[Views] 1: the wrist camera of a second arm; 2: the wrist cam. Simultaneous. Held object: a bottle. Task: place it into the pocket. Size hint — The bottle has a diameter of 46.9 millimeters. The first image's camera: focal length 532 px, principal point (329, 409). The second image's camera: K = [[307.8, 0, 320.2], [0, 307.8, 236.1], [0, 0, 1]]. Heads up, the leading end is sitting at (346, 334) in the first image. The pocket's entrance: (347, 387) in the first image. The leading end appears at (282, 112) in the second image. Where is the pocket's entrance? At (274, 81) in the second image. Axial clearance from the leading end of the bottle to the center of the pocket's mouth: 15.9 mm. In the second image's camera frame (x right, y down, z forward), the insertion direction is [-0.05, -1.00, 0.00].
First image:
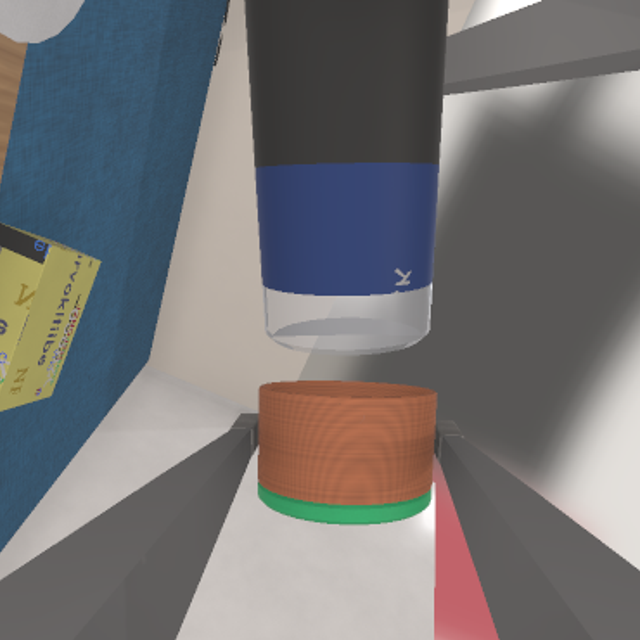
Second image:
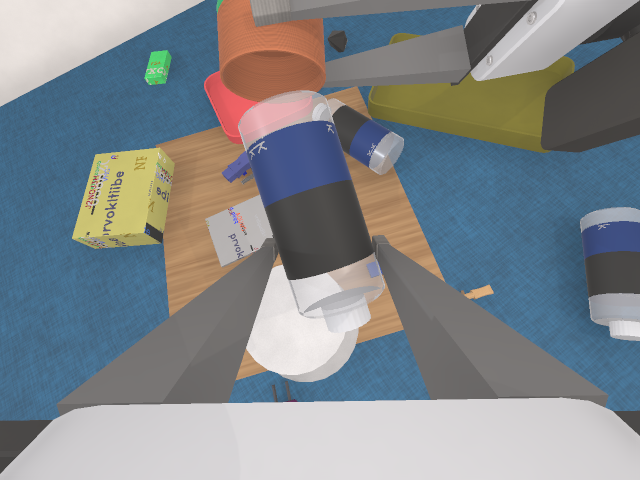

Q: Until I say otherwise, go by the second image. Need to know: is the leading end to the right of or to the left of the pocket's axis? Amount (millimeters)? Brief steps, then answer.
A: Leading end at (282, 112), pocket at (274, 81)
Gap along the axis ≈ 15.9 mm
Pushed straight in, it lands at (280, 81)
Its miss has a component of 6.3 px right
Scale that way ≈ 1.98 px/mm
Offset = 6.3 / 1.98 = 3.2 mm
=> Right, 3.2 mm
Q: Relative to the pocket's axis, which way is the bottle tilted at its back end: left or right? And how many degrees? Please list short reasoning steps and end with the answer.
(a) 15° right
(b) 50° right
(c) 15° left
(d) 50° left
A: Leading end at (282, 112)
50 mm back along its center line: (312, 206)
If it were straight, that would be at (287, 210)
The difference has a component of 25.3 px right
At about 1.95 px/mm, that's 25.3 / 1.95 = 13.0 mm
Its back end leans asin(13.0 / 50) = 15° that way, so its leading end points left
=> a
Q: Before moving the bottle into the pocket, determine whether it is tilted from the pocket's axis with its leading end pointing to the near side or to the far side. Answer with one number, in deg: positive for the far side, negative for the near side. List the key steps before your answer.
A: If it were straight, the bottle would be seen about 68° from end-on
It's seen about 69° from end-on
Its back end leans 69 - 68 = 1° to the far side, so its leading end points to the near side
=> -1
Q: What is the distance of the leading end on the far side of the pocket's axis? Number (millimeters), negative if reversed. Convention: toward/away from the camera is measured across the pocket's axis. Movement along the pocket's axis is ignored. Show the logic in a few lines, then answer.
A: The second image: leading end at (282, 112), pocket at (274, 81)
The first image: leading end at (346, 334), pocket at (347, 387)
Let g be the gap along the axis, d the offset away from the second image's camera, and s the offset to the right in the second image
s ≈ 3.2 mm
In the second image it looks 14.3 mm out along the axis: 0.89 g + 0.46 d = 14.3
In the first image it looks -0.8 mm across the axis (right is positive): -1.0 d - 0.09 s = -0.8
Solving: g = 15.8 mm, d = 0.5 mm
=> +0.5
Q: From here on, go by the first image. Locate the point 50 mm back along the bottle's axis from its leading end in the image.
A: (346, 141)
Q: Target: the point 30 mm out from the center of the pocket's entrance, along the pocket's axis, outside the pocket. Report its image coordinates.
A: (351, 285)
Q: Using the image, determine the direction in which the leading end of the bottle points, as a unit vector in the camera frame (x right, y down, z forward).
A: [0.01, 0.92, 0.38]
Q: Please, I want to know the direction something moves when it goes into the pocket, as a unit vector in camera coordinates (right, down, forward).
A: [-0.03, 0.99, 0.13]
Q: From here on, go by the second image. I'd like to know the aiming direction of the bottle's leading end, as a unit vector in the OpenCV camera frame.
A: [-0.31, -0.95, -0.04]
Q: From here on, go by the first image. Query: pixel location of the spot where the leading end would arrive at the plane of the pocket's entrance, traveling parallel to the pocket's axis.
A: (345, 388)
